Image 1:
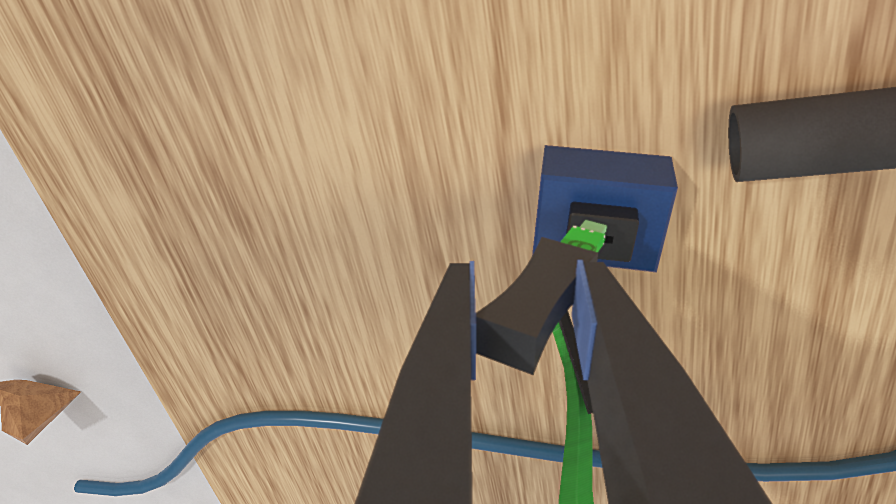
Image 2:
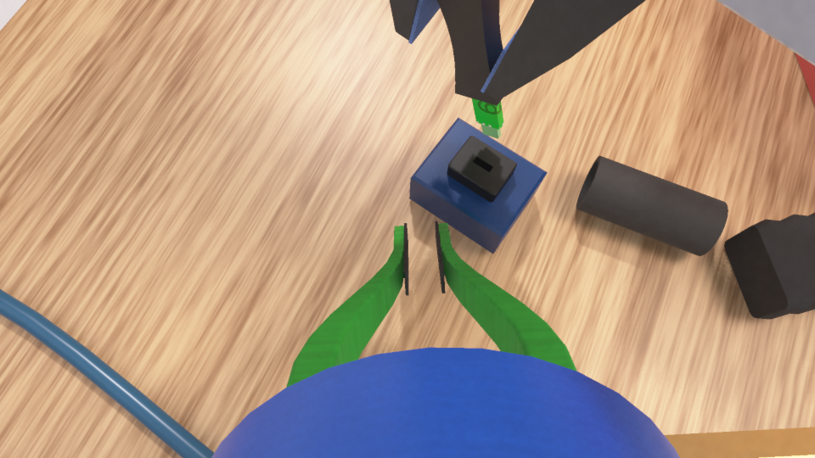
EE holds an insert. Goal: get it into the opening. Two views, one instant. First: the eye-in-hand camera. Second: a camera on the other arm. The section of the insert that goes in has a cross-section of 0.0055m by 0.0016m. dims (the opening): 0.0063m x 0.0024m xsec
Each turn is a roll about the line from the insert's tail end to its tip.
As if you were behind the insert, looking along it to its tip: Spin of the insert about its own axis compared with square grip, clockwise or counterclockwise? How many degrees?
clockwise, 1 degree
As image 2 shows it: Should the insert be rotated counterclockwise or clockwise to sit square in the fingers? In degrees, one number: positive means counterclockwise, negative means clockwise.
1
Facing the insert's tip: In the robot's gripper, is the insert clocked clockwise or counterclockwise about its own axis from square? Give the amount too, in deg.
counterclockwise, 1 degree
